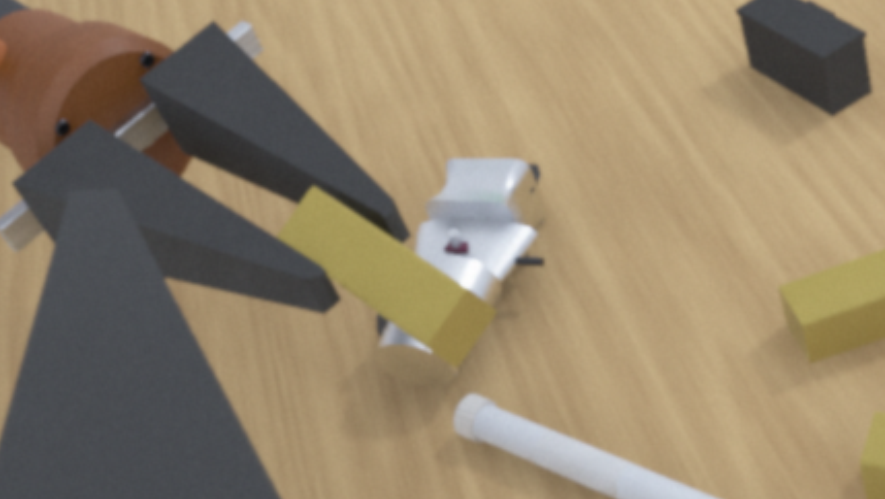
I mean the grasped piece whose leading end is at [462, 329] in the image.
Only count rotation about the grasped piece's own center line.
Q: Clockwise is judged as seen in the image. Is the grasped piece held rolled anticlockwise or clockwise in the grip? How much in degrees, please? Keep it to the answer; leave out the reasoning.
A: 21 deg anticlockwise
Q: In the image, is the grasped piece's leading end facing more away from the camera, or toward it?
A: toward
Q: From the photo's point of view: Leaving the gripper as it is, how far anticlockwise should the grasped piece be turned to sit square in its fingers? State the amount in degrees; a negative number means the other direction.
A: -21
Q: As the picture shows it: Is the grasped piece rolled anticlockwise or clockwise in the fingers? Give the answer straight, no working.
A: anticlockwise
